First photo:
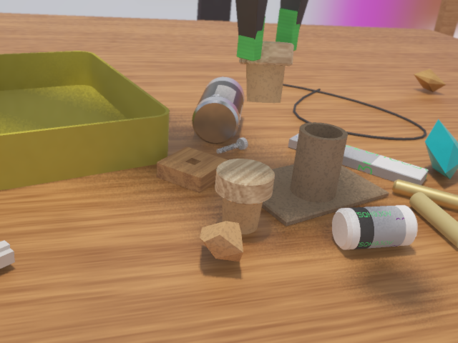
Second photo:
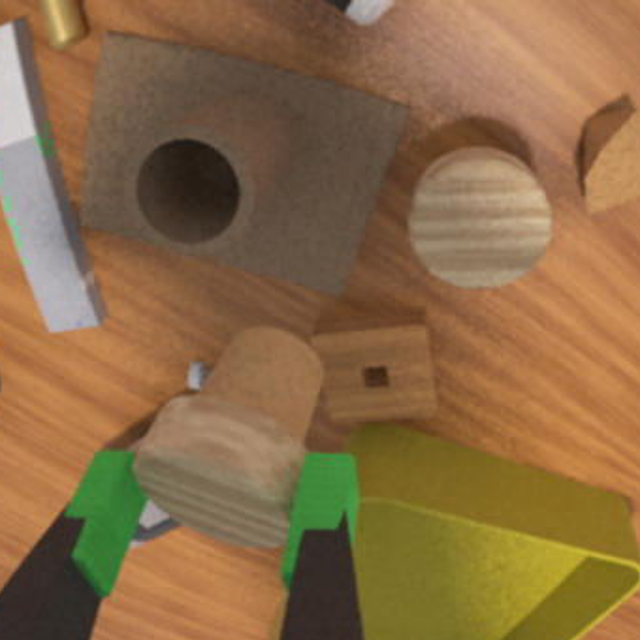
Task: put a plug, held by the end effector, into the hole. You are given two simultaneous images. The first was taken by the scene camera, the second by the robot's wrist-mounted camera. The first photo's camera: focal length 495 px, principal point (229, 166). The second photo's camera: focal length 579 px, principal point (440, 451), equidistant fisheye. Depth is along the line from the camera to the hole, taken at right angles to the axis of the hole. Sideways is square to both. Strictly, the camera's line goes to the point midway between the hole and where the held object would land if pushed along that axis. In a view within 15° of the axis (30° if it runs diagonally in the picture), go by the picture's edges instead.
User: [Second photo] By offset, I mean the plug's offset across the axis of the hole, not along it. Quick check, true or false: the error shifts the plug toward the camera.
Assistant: False

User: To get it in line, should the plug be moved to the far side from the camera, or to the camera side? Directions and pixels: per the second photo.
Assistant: To the camera side, 15.7 mm.

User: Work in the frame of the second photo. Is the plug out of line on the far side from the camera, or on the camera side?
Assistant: On the far side from the camera, 15.7 mm.

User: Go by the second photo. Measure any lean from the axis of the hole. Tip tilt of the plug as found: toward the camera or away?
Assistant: As found, the tip is tilted 15° toward the camera.

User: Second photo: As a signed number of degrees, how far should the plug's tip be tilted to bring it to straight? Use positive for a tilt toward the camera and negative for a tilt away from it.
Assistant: -15°

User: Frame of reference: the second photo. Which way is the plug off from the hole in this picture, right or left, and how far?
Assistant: Right, 37.4 mm
